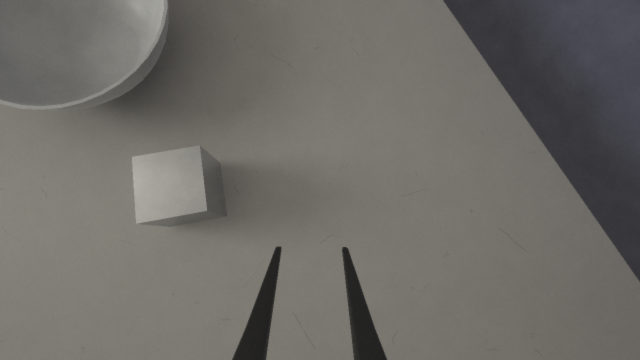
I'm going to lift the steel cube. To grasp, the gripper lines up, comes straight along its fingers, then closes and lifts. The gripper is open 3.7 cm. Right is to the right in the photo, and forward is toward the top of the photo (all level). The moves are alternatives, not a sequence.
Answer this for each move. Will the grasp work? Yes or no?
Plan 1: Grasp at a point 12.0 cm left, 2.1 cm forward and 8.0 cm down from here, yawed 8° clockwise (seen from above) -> No
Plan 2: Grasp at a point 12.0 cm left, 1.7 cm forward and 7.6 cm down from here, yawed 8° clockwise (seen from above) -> No
